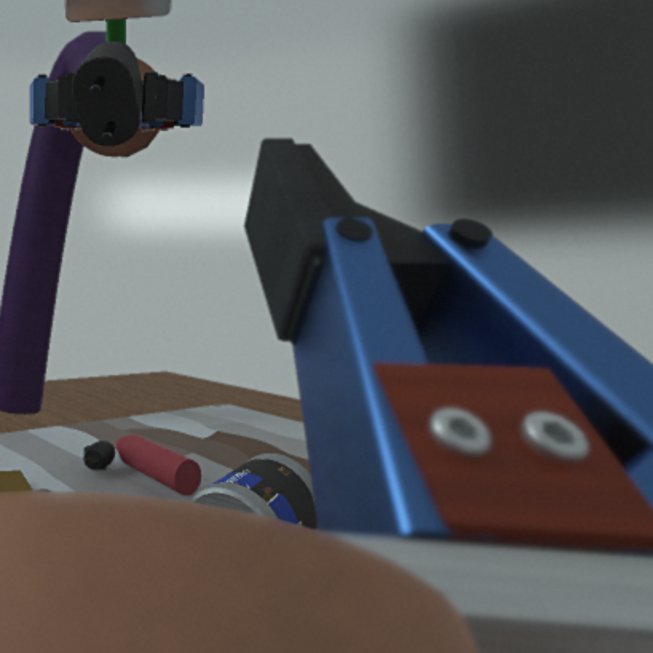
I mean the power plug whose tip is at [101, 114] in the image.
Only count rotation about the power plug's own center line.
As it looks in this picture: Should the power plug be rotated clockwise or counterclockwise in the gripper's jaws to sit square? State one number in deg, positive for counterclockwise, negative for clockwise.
-13.9

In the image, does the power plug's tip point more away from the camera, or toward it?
toward
